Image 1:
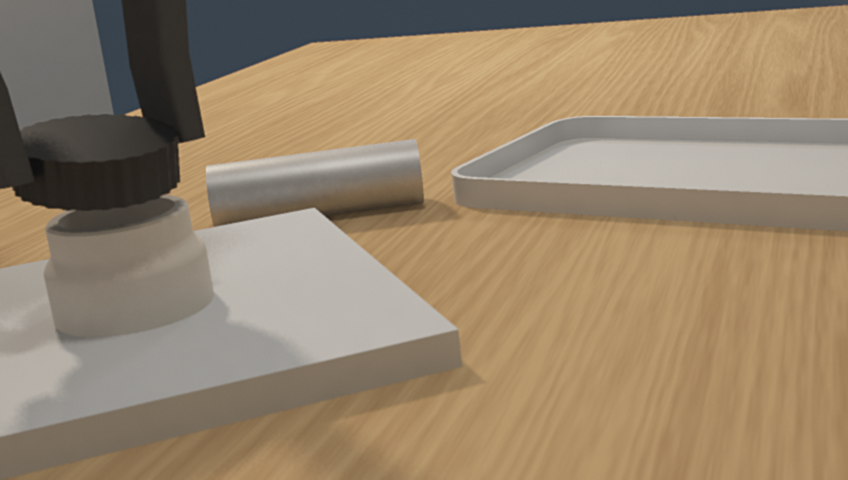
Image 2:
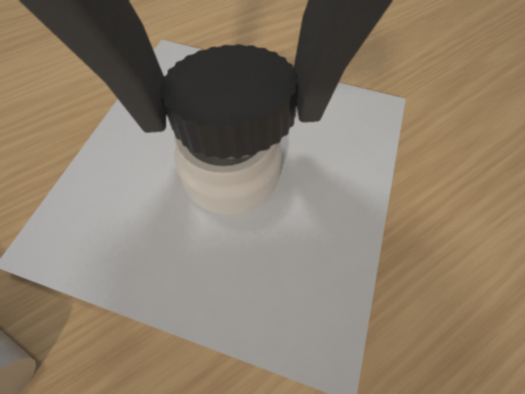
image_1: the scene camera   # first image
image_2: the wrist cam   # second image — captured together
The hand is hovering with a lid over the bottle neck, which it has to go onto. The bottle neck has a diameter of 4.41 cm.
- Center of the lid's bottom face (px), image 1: (98,182)
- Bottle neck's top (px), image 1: (117,212)
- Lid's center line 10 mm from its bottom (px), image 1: (95,151)
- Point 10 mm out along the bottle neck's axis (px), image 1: (111,181)
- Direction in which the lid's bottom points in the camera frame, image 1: [-0.03, 0.93, 0.38]
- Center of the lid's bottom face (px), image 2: (233,113)
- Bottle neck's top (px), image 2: (225,130)
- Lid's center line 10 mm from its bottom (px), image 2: (230,91)
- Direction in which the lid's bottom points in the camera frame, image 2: [0.04, 0.59, 0.81]
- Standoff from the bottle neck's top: 10.7 mm
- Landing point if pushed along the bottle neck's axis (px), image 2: (235,130)
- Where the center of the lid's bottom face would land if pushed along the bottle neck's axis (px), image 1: (104,216)

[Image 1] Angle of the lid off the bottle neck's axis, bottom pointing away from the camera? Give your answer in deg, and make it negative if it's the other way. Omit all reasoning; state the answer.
7

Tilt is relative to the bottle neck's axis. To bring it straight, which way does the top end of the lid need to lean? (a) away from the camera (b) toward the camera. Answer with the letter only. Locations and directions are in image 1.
a

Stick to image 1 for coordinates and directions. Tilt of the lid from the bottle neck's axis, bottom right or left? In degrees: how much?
6 degrees left

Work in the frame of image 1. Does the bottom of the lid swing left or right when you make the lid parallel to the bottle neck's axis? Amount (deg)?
6 degrees right

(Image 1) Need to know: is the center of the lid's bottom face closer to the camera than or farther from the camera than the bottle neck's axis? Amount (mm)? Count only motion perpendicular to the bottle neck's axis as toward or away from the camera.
1.7 mm closer

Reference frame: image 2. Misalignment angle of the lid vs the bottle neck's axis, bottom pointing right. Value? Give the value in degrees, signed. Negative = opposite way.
1

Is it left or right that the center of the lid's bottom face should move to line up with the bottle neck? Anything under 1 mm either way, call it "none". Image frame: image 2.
Left

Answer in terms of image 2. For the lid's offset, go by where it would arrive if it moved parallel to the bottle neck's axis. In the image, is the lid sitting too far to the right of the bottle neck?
Yes
